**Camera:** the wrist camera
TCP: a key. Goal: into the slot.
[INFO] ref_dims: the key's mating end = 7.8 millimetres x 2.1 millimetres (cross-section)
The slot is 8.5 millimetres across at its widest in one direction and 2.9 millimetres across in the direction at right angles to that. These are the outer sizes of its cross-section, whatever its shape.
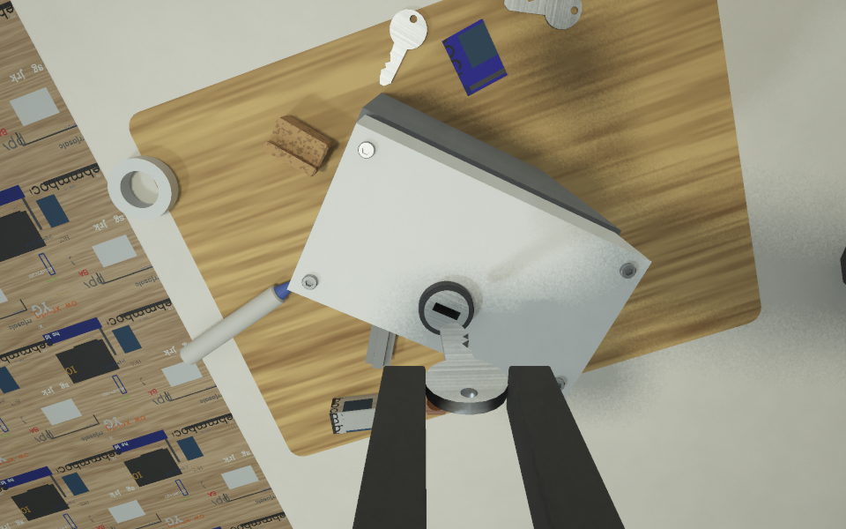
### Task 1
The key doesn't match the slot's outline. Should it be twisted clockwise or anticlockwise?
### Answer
clockwise
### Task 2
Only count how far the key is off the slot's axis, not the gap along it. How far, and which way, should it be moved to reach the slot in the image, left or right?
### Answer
1 mm left
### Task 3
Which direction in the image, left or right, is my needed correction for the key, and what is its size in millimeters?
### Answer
Left, 1 mm
